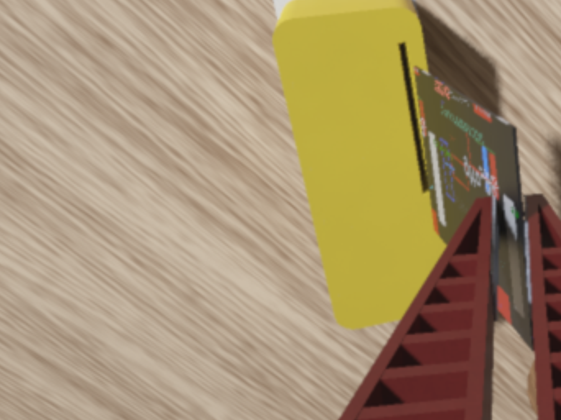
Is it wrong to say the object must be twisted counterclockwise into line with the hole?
No
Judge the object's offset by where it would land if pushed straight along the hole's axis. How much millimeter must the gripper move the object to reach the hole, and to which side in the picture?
1.0 mm to the left
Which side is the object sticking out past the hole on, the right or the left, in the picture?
right
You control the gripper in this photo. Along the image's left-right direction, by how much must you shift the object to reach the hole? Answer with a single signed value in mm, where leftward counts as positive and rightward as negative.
+1.0 mm
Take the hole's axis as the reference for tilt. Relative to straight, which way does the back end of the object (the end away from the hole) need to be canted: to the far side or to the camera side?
Far side
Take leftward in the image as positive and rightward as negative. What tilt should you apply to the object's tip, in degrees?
-11°
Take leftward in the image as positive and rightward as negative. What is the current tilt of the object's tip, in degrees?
11°
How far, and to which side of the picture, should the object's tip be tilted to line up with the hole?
11° to the right
